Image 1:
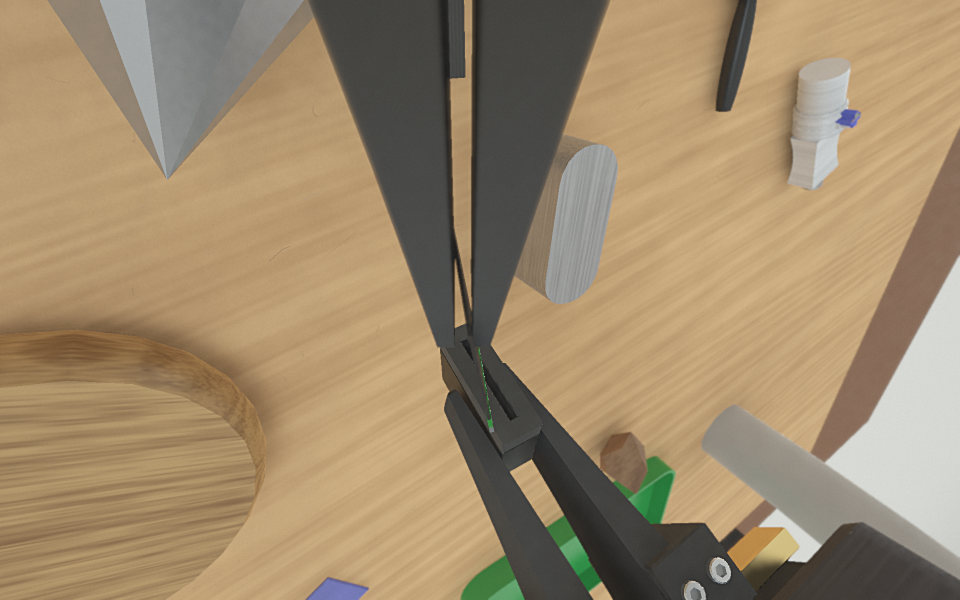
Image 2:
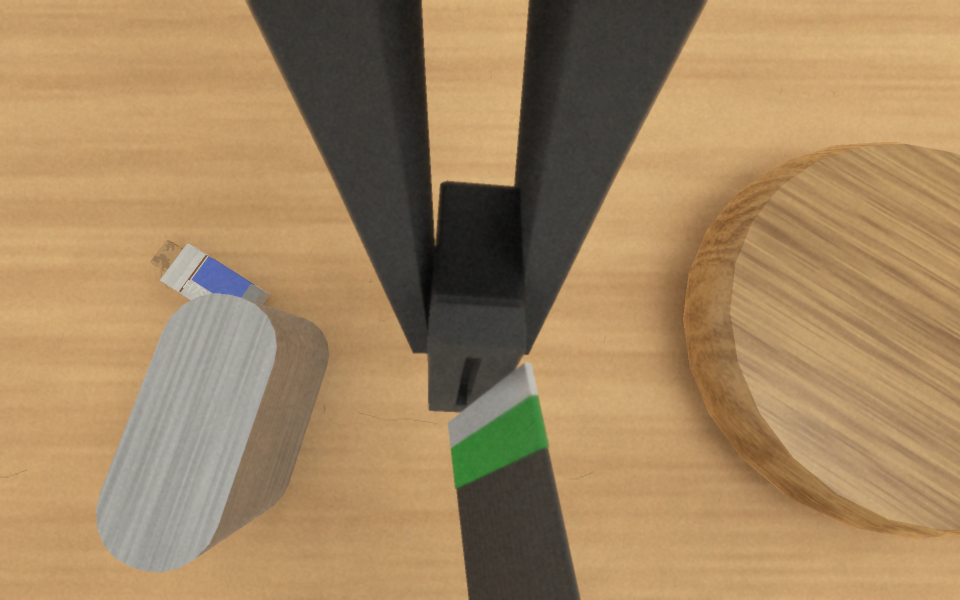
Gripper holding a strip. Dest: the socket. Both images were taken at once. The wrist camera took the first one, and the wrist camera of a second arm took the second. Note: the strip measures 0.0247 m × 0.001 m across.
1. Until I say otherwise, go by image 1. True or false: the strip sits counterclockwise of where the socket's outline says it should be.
False.
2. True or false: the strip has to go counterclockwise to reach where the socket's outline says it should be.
True.
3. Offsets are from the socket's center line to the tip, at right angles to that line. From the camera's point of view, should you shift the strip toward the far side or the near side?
The far side
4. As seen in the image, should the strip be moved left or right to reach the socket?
Right
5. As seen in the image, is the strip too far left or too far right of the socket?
Too far left
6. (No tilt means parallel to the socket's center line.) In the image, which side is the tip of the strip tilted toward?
Right
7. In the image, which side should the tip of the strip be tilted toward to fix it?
Left
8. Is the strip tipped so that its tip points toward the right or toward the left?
Its tip points toward the right.
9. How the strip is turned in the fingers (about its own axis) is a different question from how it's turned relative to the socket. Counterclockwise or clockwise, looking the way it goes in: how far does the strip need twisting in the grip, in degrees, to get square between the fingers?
clockwise, 8 degrees
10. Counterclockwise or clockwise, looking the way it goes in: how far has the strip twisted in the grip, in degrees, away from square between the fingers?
counterclockwise, 8 degrees
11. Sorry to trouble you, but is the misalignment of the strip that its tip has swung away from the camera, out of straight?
Yes
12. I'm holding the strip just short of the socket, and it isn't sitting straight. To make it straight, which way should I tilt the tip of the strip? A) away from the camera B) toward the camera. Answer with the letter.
B
